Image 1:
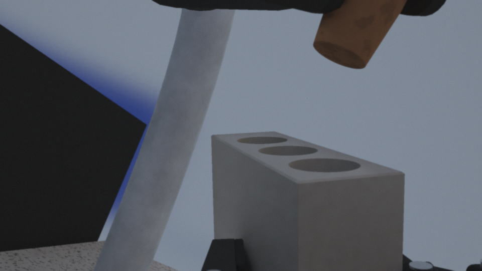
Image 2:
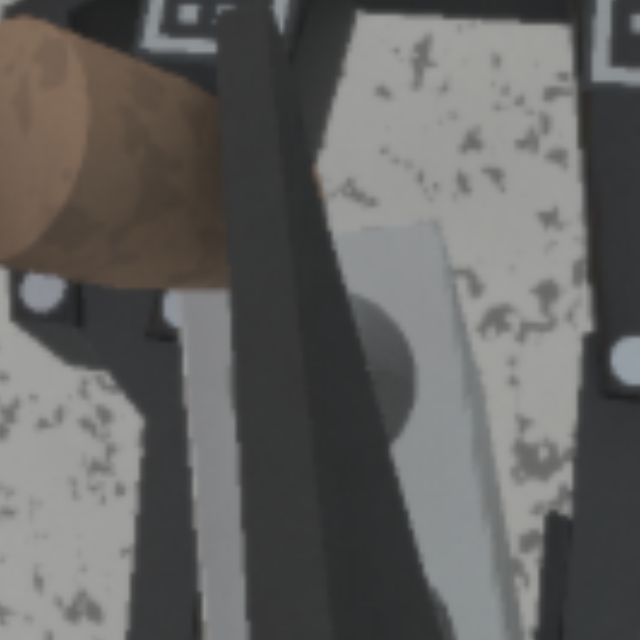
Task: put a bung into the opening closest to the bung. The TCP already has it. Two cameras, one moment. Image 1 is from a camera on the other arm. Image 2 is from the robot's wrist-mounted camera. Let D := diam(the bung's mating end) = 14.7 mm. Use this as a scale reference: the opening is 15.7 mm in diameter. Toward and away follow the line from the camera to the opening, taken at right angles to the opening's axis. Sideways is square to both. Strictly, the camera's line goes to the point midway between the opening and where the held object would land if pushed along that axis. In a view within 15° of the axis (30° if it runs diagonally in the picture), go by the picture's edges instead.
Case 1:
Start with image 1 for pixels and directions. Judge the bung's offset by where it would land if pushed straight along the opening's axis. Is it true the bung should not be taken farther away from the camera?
No
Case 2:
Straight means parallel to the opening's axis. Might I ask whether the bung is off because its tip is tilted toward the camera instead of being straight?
Yes
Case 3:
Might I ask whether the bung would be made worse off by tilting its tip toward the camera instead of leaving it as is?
Yes
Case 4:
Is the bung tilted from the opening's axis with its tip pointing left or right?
Left
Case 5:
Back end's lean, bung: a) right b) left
a
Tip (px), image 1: (339, 55)
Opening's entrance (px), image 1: (323, 164)
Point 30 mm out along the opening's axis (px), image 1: (324, 25)
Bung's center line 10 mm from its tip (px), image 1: (359, 11)
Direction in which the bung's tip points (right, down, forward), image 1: [-0.44, 0.90, -0.06]
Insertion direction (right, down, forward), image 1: [0.02, 0.99, 0.13]
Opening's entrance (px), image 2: (321, 379)
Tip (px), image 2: (261, 214)
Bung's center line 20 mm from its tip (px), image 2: (65, 157)
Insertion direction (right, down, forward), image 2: [0.26, 0.45, 0.85]
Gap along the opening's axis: 23.5 mm
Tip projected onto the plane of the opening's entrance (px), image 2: (310, 307)
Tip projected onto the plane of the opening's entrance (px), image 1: (338, 170)
